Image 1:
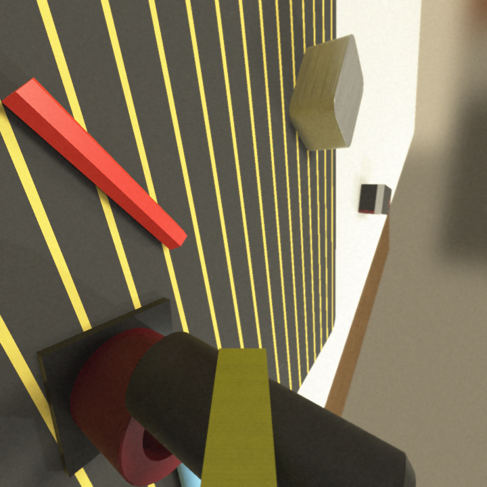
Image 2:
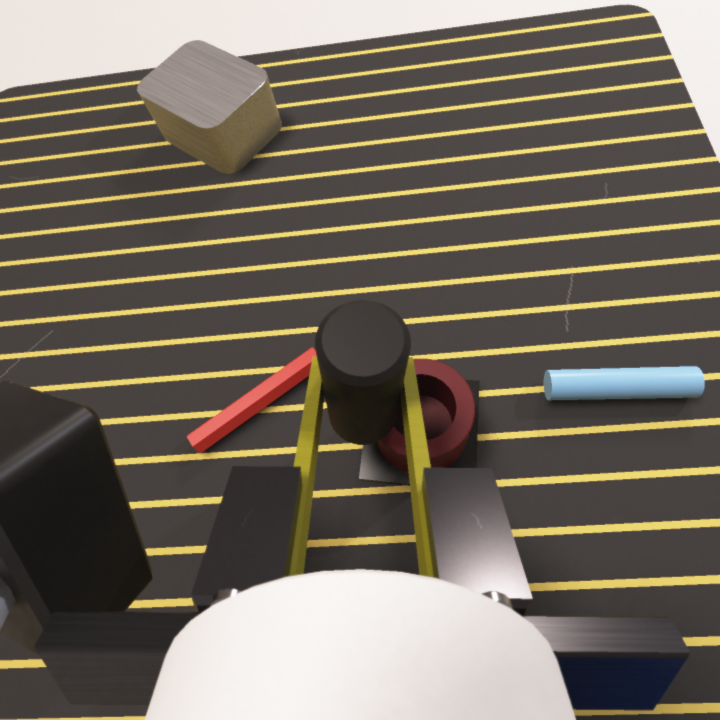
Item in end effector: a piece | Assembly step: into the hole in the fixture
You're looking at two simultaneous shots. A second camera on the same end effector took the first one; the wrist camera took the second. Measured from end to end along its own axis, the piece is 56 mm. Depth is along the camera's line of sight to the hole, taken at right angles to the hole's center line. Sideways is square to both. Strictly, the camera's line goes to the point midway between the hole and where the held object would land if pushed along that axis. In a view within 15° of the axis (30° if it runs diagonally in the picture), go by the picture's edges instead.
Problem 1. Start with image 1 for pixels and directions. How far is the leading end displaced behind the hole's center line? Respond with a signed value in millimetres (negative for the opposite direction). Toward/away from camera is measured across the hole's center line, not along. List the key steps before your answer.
Image 1: leading end at (161,370), hole at (177,416)
Image 2: leading end at (362,413), hole at (421,406)
Let g be the gap along the axis, d the offset away from image 1's camera, and s the offset downward in image 1
s ≈ -6.6 mm
In image 1 it looks -9.9 mm out along the axis: 0.81 g + 0.58 d + 0.02 s = -9.9
In image 2 it looks -19.3 mm across the axis (right is positive): 0.87 d + 0.5 s = -19.3
Solving: g = 1.1 mm, d = -18.4 mm
Answer: -18.4

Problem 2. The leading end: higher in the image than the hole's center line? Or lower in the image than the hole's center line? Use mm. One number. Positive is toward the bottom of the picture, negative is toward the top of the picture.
-6.6

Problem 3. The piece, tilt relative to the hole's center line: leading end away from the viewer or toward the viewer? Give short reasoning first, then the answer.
If it were straight, the piece would be seen about 48° from end-on
It's seen about 53° from end-on
Its rear end leans 53 - 48 = 5° away from the viewer, so its leading end points toward the viewer
Answer: toward

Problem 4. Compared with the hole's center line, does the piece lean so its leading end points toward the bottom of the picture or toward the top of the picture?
up

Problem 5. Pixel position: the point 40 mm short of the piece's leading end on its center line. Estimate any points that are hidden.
(304,471)

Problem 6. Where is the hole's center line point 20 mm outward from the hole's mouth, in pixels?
(230,455)

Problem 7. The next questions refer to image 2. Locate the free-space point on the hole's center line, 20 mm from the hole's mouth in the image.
(421,385)

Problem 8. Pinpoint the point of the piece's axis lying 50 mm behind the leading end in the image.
(362,349)

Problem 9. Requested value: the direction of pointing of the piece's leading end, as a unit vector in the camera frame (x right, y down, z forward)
[0.00, 0.41, 0.91]

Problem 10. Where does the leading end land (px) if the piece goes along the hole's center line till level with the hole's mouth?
(362,414)

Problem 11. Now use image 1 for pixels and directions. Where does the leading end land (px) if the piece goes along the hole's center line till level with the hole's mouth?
(158,368)

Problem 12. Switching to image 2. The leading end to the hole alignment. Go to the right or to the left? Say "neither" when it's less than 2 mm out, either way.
right

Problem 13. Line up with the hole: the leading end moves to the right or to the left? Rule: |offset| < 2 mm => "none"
right
